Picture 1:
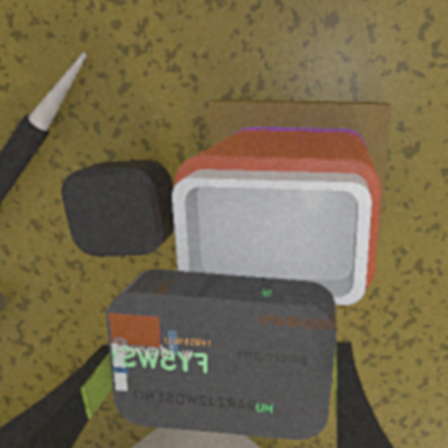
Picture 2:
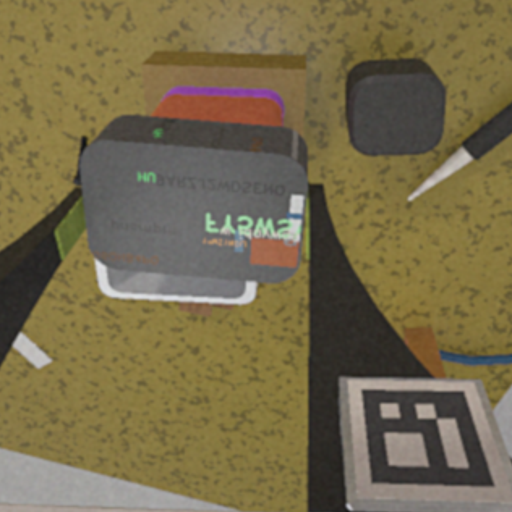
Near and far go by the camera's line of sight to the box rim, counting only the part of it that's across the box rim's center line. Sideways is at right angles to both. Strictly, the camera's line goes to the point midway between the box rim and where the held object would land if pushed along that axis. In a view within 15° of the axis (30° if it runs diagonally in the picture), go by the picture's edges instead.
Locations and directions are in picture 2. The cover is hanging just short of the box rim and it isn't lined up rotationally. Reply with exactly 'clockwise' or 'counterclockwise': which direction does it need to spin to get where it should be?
counterclockwise

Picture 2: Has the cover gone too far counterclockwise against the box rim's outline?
No

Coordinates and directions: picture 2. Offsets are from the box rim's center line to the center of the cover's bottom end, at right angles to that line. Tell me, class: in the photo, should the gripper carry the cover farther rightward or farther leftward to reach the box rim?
It should carry it farther leftward.

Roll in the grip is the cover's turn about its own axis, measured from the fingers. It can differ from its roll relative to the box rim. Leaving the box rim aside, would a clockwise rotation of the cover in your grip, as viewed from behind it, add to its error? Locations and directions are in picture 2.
Yes

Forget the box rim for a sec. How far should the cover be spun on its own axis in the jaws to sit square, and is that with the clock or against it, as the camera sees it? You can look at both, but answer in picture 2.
6 degrees against the clock

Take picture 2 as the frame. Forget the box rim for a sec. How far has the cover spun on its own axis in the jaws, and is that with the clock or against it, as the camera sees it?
6 degrees with the clock

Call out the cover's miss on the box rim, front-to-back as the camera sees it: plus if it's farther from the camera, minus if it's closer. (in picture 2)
-30.1 mm

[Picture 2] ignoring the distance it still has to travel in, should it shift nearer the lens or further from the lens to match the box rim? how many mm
further from the lens, 30.1 mm
